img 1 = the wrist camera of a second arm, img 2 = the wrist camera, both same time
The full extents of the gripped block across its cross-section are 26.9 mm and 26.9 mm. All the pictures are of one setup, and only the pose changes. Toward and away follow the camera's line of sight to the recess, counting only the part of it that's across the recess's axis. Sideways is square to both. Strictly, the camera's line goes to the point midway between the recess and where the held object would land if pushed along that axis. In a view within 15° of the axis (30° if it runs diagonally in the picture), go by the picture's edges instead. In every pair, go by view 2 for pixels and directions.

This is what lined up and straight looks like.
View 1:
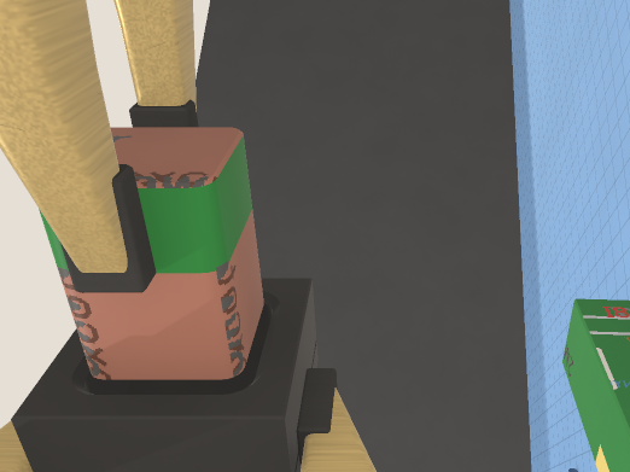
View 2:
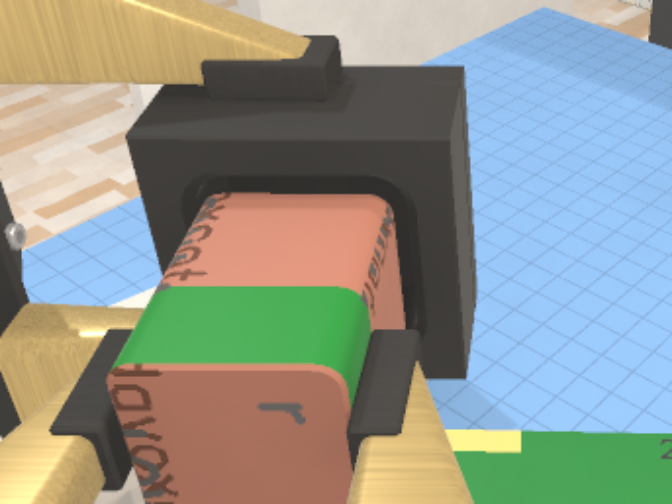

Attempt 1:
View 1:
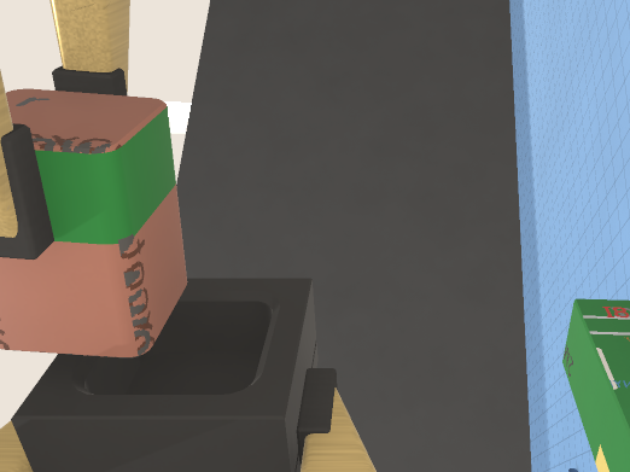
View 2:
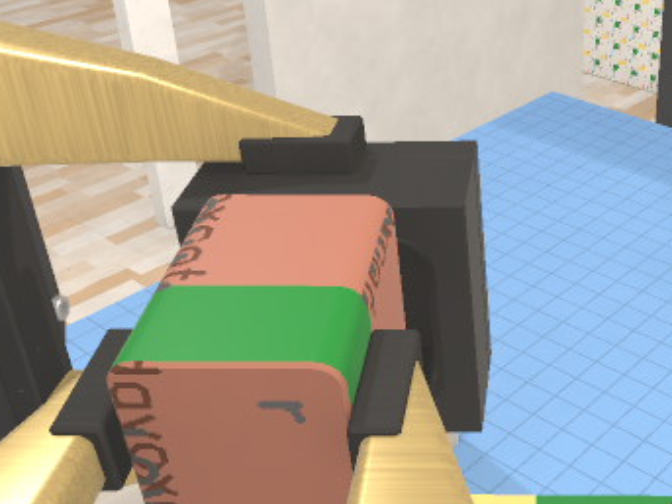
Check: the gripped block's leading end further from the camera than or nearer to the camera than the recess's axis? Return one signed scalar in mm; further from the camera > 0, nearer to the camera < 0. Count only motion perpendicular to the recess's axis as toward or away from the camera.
-13.0

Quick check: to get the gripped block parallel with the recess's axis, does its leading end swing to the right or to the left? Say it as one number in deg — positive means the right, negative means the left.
2

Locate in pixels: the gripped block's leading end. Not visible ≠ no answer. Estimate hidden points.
(308, 270)
